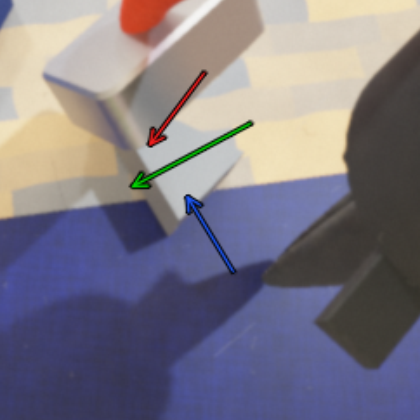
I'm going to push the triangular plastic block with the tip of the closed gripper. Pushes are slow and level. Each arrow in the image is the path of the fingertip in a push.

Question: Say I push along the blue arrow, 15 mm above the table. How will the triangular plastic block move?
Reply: It slides along with almost no turn.
